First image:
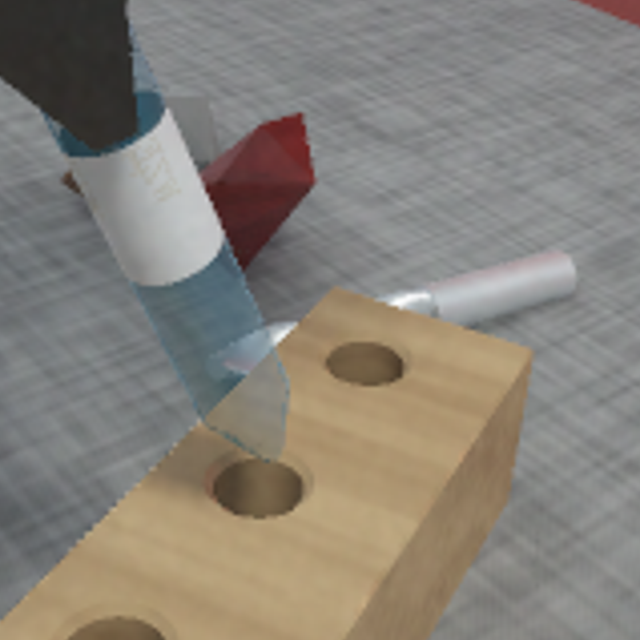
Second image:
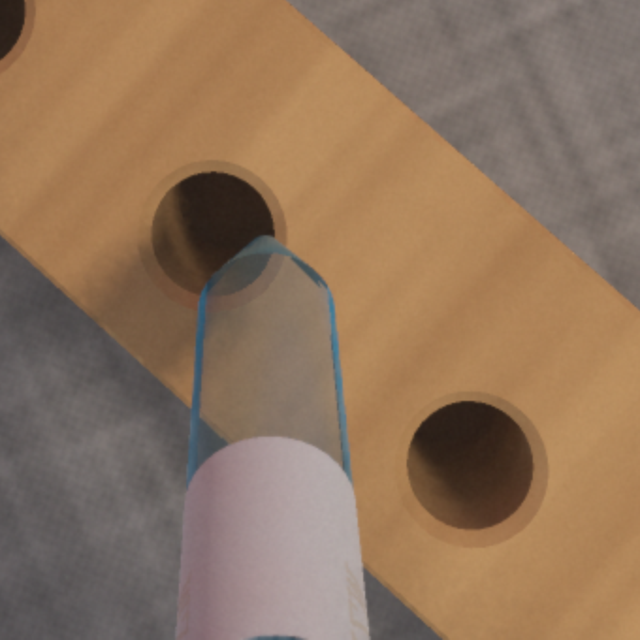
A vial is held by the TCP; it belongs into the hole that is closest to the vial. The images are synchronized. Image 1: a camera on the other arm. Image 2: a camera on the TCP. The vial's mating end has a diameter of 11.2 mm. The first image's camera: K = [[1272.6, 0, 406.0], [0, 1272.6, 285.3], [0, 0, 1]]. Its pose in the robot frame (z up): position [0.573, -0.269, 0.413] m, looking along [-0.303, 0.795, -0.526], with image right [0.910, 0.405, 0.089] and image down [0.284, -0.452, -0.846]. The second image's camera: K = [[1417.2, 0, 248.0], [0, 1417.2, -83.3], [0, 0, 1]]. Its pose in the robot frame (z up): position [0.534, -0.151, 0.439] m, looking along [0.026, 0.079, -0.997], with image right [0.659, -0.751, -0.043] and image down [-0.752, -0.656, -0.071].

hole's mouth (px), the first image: (259, 480)
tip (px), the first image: (271, 453)
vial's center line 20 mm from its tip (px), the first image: (215, 336)
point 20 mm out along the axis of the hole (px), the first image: (263, 353)
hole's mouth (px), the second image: (212, 235)
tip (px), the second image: (265, 249)
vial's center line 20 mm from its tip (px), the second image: (267, 389)
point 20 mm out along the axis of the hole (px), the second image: (194, 274)
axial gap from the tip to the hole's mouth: 8.8 mm
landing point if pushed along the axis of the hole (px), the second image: (268, 234)
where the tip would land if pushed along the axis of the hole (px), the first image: (269, 507)

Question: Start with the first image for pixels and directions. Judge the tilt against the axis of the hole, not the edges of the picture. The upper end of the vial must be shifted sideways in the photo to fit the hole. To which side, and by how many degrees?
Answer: Right, 20.0°

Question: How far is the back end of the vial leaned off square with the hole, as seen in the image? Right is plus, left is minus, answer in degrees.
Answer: -20.0°

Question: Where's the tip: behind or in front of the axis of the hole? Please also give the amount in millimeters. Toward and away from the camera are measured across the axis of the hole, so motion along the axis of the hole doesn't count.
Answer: 5.1 mm in front

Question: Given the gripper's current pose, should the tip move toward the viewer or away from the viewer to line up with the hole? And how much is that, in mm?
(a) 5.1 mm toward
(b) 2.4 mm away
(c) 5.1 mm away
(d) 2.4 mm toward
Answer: c

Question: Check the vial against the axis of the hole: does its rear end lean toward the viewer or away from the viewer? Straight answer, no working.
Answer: toward

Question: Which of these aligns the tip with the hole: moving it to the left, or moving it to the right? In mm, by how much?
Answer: 1.4 mm left
